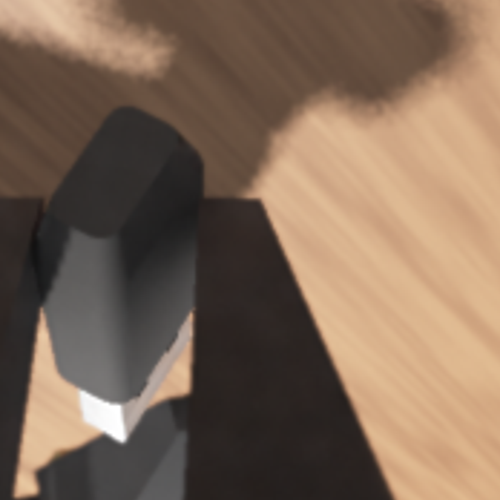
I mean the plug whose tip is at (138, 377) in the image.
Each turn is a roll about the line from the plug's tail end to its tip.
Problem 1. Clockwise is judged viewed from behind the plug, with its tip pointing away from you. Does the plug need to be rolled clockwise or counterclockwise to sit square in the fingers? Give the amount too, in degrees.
Counterclockwise, 29 deg

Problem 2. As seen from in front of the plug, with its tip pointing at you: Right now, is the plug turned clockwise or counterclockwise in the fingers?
Counterclockwise

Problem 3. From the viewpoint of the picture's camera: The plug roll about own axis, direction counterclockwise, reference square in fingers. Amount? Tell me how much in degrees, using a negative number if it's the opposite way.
-29
